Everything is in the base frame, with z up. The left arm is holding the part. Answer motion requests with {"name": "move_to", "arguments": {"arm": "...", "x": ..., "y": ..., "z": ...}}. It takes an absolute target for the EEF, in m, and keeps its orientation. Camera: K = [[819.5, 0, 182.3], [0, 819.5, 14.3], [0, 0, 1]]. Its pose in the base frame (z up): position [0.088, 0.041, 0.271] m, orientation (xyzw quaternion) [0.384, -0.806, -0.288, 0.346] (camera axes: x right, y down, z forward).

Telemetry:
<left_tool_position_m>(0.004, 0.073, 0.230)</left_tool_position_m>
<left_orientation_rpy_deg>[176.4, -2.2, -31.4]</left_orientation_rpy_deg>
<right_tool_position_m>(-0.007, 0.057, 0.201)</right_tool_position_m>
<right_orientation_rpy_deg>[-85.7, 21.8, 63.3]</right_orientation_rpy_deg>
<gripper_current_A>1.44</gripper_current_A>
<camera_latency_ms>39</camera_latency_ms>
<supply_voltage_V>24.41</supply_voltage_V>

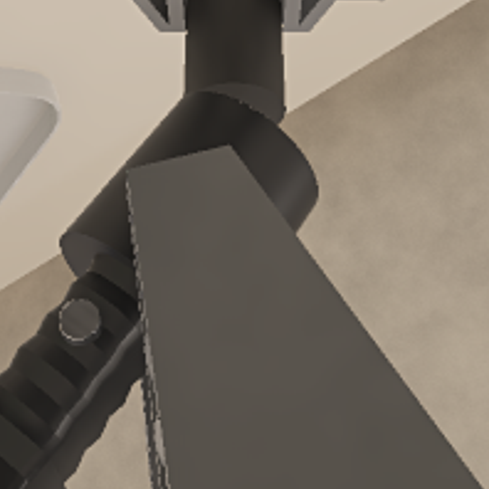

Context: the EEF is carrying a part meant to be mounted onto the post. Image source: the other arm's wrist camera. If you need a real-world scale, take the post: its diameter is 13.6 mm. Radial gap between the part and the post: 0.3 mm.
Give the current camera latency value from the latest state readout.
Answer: 39 ms
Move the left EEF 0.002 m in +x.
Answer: {"name": "move_to", "arguments": {"arm": "left", "x": 0.006, "y": 0.073, "z": 0.230}}
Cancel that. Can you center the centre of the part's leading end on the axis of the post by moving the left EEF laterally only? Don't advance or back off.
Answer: {"name": "move_to", "arguments": {"arm": "left", "x": 0.003, "y": 0.075, "z": 0.229}}
